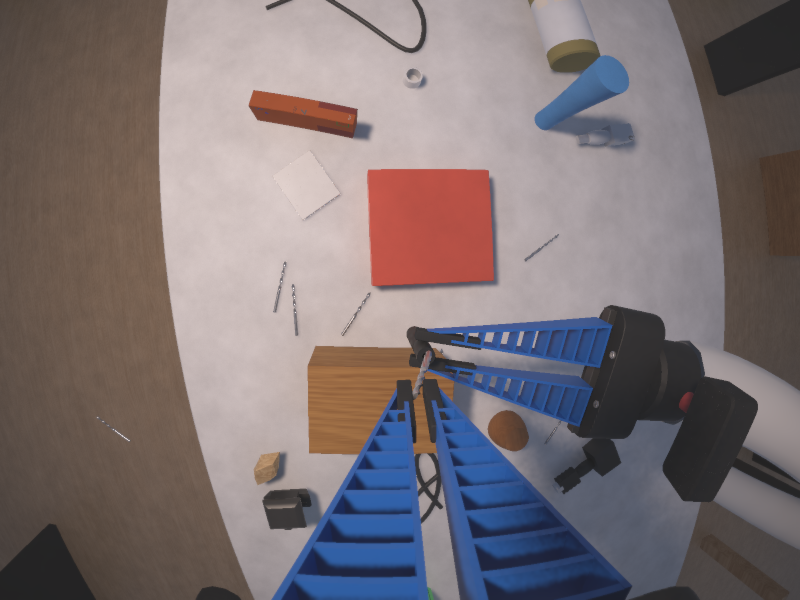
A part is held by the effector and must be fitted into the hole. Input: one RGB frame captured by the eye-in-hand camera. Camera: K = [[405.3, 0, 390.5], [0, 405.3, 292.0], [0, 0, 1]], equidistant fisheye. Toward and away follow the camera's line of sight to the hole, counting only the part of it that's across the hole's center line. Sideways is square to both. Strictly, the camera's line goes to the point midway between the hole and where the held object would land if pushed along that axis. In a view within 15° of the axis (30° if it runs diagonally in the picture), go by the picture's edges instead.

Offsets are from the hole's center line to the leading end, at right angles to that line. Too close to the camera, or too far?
Too close.

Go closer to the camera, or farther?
Farther.

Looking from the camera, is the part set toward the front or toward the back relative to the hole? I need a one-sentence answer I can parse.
It is set toward the front.

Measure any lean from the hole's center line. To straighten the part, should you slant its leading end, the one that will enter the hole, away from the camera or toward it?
toward

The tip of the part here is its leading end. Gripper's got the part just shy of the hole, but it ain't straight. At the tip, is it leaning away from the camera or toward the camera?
Away

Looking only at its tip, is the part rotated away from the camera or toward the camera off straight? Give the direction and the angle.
Away from the camera, 9.6°

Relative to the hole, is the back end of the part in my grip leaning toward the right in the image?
No

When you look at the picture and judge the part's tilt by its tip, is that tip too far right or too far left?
The tip is too far right.

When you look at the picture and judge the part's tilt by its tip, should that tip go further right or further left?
The tip should go further left.
